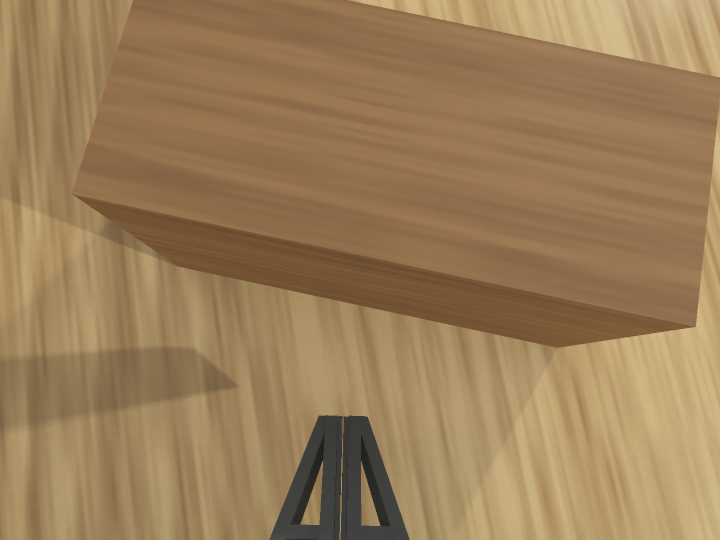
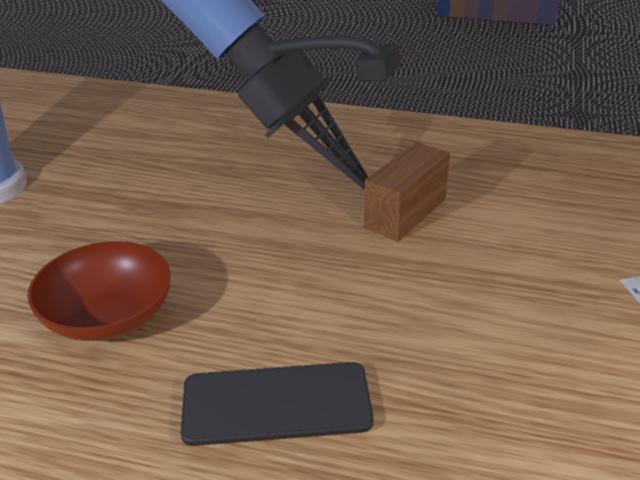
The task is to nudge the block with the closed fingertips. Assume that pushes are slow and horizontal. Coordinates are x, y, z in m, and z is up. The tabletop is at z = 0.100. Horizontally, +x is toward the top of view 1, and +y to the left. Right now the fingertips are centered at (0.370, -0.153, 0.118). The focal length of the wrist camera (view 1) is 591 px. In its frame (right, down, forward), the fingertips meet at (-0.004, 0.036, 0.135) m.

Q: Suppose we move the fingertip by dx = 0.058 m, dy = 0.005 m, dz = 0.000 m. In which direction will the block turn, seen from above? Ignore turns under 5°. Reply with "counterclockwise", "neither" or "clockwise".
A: clockwise

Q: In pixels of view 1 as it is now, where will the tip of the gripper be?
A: (322, 183)

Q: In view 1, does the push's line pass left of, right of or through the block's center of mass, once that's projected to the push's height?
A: Left of it

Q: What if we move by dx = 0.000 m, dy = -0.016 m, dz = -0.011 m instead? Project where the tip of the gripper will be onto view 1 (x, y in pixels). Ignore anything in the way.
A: (409, 423)

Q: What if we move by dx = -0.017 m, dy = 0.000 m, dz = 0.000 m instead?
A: (342, 507)
